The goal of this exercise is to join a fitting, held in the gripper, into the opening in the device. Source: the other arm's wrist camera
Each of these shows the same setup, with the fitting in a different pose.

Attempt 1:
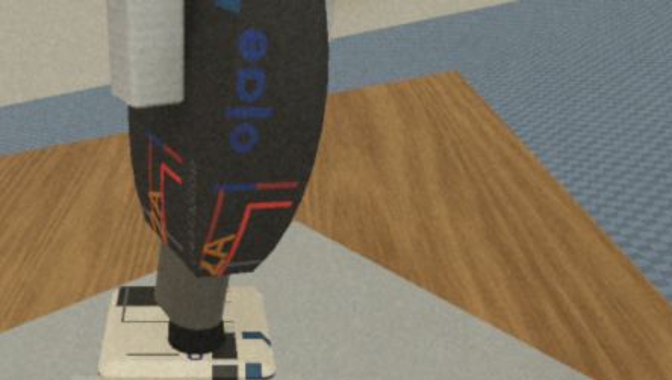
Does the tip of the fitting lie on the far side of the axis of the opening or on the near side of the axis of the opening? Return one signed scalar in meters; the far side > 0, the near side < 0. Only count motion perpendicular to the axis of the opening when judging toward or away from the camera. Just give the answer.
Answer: 0.000
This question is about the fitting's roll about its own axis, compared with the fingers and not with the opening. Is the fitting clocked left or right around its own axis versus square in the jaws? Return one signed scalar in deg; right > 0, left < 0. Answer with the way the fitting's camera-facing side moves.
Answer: 0

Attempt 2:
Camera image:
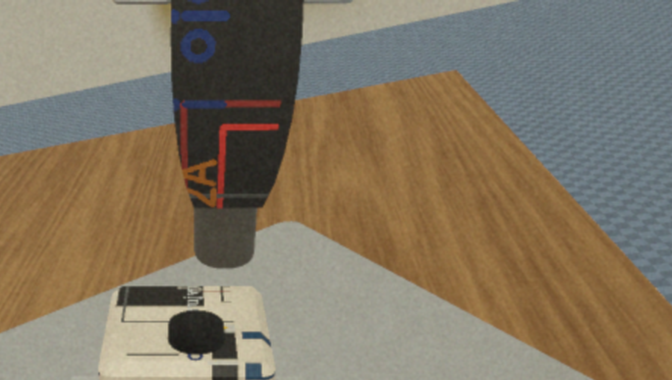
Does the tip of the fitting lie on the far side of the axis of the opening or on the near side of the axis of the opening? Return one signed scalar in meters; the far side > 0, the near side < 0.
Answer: 0.000
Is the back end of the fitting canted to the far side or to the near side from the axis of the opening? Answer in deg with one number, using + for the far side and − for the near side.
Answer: -4
